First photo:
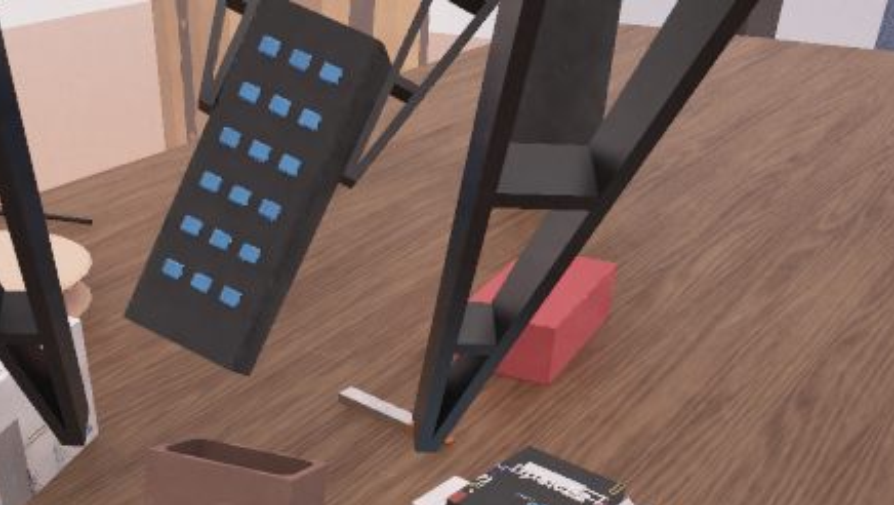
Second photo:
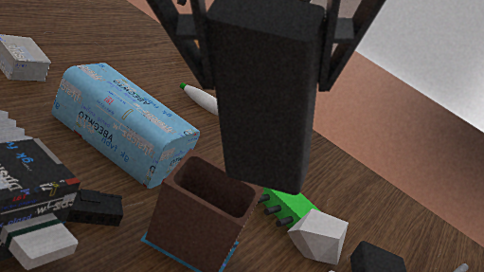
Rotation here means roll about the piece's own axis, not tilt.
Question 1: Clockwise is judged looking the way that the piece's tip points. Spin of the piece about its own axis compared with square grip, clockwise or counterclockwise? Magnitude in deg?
clockwise, 18 degrees
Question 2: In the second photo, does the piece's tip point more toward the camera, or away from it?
away
